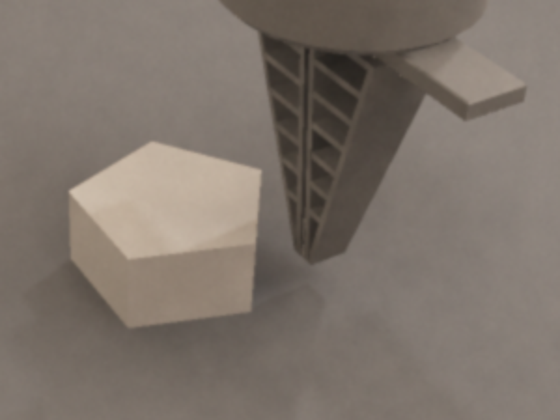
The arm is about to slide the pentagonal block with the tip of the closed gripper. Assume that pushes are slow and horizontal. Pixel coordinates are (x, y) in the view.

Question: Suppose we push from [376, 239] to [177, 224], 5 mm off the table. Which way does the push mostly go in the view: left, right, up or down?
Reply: left

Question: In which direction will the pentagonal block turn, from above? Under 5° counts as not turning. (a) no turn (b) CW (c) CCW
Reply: c
